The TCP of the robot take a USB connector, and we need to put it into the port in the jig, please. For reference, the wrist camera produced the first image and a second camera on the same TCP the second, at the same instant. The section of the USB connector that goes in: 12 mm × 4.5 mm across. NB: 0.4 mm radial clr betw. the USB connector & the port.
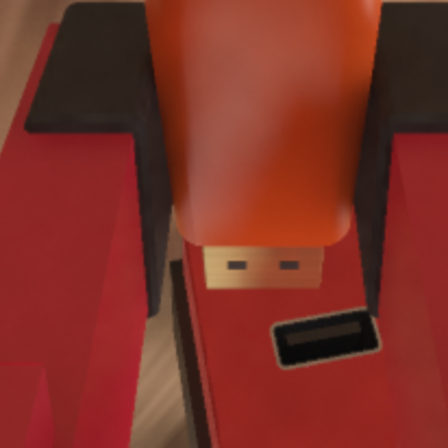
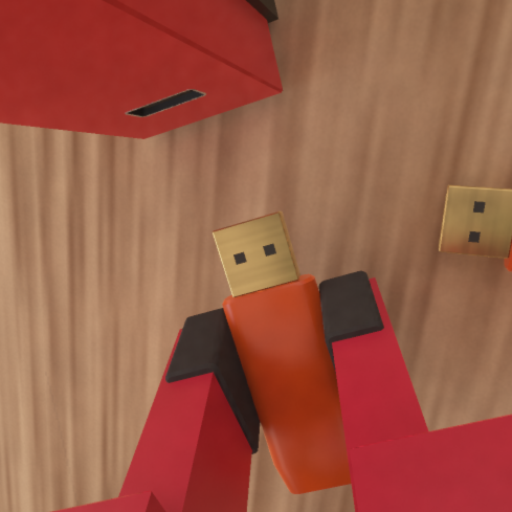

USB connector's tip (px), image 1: (263, 269)
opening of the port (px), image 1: (325, 337)
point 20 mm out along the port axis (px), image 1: (343, 265)
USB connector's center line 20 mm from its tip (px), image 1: (263, 171)
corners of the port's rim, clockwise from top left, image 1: (272, 326), (368, 308), (380, 348), (281, 367)
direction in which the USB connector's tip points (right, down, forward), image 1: [0.00, 0.66, 0.75]
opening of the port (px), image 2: (165, 103)
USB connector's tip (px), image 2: (247, 220)
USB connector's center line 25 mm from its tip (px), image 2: (288, 355)
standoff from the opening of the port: 22 mm
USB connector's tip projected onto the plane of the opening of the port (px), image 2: (213, 86)
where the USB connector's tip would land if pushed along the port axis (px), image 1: (254, 349)
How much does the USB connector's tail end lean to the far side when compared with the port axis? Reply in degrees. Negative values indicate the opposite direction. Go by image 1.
-1
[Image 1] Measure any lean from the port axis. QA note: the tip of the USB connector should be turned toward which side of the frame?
Left
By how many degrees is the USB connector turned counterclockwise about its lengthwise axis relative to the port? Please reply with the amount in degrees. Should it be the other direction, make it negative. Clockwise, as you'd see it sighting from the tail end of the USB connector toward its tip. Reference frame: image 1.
-12
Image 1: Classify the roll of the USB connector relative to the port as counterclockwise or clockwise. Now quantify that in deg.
clockwise, 12°
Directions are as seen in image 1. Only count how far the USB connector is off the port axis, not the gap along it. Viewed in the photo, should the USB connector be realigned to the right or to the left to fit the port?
Right
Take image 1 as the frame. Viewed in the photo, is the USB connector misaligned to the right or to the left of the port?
Left
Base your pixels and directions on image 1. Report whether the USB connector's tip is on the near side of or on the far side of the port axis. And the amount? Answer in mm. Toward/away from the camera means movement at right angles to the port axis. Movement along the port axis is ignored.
near side, 3 mm
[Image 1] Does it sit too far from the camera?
No.
